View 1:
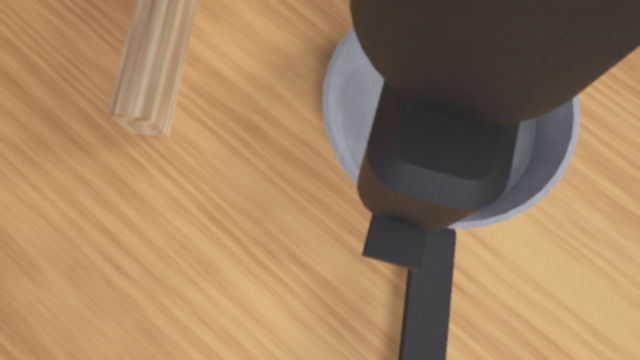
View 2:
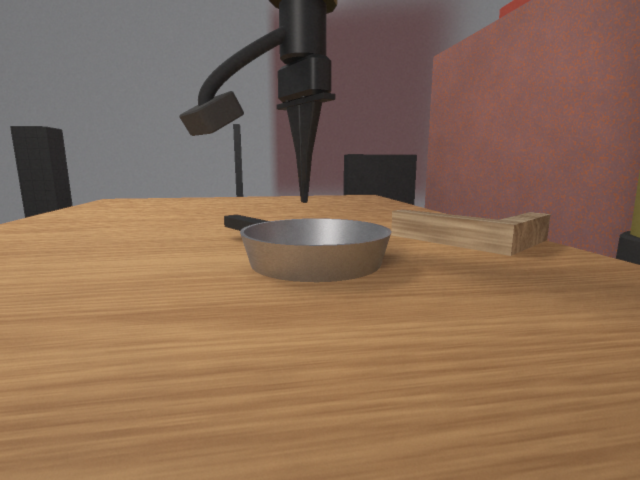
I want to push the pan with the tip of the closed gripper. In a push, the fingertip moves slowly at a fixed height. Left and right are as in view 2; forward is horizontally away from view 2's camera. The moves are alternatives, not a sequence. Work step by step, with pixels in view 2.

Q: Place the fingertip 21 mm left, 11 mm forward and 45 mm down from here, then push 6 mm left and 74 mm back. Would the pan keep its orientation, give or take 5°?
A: Center of mass: (310, 250)
Path: (287, 238) to (275, 253)
Looking along the push, its line passes 35 mm right of the center of mass.
Pushing on the right turns it counterclockwise.
Answer: No.

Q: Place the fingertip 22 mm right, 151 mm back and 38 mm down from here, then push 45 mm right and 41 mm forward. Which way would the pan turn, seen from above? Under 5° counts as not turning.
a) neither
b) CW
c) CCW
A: Center of mass: (310, 250)
Path: (324, 272) to (375, 259)
Looking along the push, its line passes 76 mm right of the center of mass.
Pushing on the right turns it counterclockwise.
Answer: c

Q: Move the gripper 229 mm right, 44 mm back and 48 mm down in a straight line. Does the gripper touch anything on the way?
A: Path of the gripper's tip: (304, 202) to (518, 251)
Height above the table: 53 mm to 5 mm
After 226 mm, a finger hits the L-shaped wooden block at (505, 223).
Answer: Yes

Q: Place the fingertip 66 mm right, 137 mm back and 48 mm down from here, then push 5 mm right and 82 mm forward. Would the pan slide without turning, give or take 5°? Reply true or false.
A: Center of mass: (310, 250)
Path: (379, 278) to (371, 254)
Looking along the push, its line passes 62 mm right of the center of mass.
Pushing on the right turns it counterclockwise.
Answer: false

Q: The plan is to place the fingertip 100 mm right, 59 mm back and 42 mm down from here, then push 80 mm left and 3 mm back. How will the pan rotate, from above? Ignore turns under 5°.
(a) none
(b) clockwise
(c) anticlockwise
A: Center of mass: (310, 250)
Path: (400, 249) to (321, 249)
Looking along the push, its line passes 1 mm left of the center of mass.
That leaves almost no lever to turn it.
Answer: a
